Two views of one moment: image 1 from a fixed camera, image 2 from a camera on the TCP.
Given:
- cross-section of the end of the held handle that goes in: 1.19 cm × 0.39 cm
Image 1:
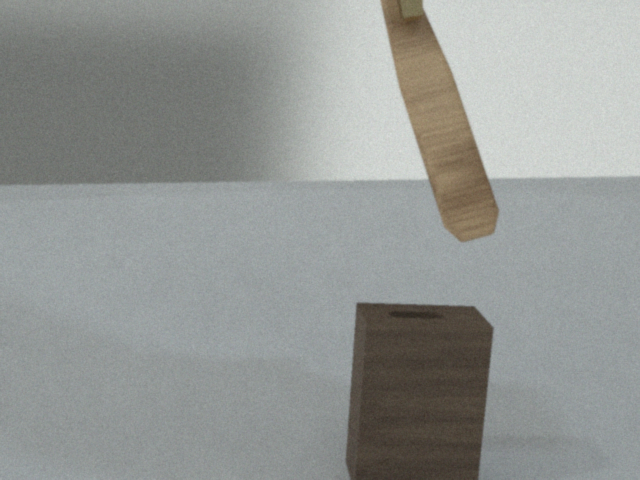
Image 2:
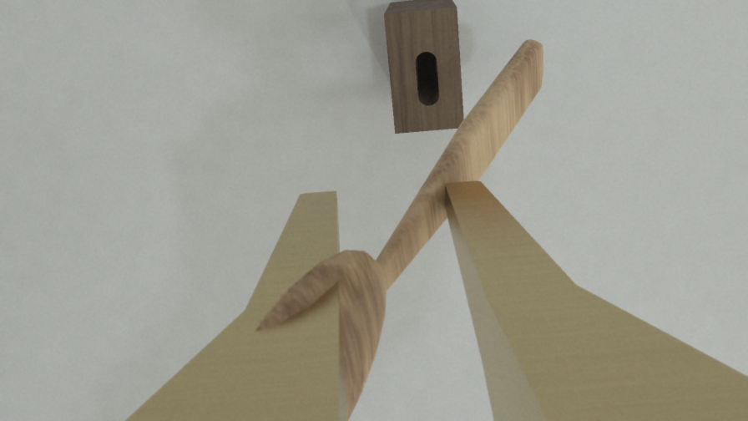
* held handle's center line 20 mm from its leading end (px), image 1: (448, 147)
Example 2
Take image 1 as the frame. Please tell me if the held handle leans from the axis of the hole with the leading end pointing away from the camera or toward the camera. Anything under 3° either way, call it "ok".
toward
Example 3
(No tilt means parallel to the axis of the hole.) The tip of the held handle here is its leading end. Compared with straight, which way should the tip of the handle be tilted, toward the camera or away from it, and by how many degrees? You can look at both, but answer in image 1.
Away from the camera, 23.4°
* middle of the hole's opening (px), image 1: (416, 314)
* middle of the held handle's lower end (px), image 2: (537, 57)
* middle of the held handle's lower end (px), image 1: (477, 237)
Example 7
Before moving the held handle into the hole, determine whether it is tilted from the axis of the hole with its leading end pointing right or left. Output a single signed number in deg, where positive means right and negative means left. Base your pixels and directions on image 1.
+22.3
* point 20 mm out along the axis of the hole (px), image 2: (428, 94)
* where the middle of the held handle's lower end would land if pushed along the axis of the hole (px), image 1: (467, 348)
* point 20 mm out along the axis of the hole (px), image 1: (423, 230)
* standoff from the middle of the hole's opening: 23.5 mm
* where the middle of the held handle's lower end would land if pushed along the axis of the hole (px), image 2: (522, 43)
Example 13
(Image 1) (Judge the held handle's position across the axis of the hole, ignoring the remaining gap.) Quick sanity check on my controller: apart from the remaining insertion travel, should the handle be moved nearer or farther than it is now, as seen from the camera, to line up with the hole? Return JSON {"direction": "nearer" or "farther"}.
{"direction": "farther"}
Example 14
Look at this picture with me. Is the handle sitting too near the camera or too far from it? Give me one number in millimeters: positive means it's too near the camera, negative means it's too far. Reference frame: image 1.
+20.9 mm
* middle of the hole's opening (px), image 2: (427, 79)
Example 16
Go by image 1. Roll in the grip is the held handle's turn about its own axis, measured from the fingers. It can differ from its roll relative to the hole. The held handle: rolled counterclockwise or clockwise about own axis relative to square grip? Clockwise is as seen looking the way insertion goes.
counterclockwise
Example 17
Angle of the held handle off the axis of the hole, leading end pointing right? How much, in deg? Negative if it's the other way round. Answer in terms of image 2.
+24.7
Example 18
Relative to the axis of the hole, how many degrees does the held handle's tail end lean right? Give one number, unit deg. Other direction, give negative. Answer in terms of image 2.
-24.7
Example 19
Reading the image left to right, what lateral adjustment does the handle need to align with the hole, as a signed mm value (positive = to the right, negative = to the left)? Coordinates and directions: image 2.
-22.4 mm
